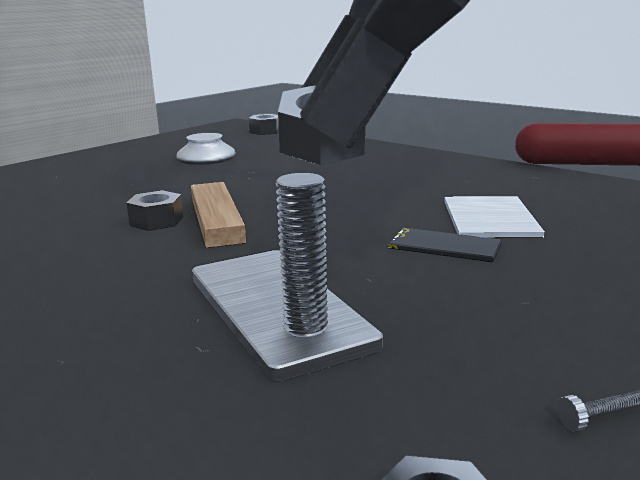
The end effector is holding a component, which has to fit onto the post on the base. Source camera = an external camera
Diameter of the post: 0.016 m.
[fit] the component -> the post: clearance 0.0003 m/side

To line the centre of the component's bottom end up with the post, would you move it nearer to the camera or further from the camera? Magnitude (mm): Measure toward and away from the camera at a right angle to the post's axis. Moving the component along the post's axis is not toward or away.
Further, 0.3 mm
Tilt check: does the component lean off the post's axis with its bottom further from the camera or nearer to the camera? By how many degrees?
Further, 14 degrees
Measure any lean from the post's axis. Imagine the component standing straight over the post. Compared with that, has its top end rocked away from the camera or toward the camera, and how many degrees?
Toward the camera, 14 degrees.
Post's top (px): [300, 178]
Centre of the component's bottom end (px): [323, 143]
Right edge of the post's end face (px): [322, 178]
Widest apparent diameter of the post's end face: 45 px
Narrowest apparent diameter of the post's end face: 12 px
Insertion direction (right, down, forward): [0.03, 0.93, 0.37]
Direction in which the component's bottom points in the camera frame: [0.00, 0.81, 0.59]
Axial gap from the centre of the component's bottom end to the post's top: 11.4 mm
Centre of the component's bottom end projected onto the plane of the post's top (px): [323, 178]
